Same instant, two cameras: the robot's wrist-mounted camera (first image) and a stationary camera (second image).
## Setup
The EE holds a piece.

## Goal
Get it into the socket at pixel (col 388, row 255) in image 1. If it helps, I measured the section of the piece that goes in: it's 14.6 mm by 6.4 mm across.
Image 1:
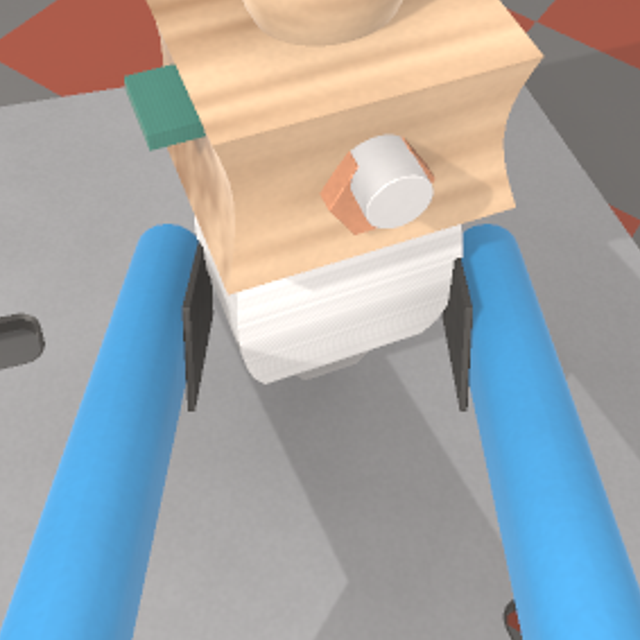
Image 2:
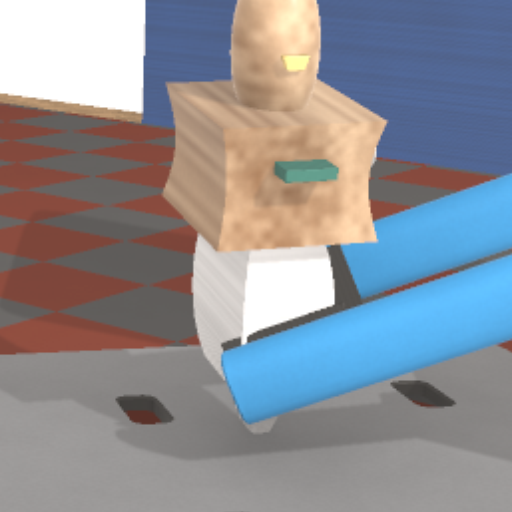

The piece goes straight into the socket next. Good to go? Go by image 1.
Not yet. Tilt the piece's back end 6.1° right, pivoting on its bottom. Move the piece 5.4 mm right and 22.2 mm to the far side. Then slide it straight in.

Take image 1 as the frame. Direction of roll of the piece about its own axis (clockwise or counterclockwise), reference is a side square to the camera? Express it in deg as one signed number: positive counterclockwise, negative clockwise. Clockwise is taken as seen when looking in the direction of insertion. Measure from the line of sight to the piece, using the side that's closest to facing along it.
21.3

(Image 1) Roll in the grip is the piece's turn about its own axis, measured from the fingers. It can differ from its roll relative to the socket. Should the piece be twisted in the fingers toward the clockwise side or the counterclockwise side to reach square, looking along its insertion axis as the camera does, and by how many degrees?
the clockwise side, 21.4 degrees

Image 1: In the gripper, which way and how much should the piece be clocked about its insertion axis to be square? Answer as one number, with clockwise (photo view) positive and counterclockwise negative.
21.4°
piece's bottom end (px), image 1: (326, 360)
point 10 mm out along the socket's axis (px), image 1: (398, 211)
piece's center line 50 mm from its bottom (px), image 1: (326, 84)
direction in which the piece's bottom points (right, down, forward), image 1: [0.00, 0.68, 0.73]
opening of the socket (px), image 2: (144, 409)
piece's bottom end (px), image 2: (253, 422)
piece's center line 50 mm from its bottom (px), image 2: (268, 158)
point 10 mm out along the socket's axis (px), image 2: (145, 358)
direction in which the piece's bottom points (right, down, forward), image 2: [-0.02, 0.95, 0.32]
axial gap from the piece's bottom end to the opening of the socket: 2.0 mm
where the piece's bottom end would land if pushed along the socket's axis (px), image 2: (253, 432)
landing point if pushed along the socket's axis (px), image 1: (325, 368)

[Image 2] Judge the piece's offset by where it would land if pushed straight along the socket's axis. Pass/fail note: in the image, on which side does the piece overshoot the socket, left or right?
Right
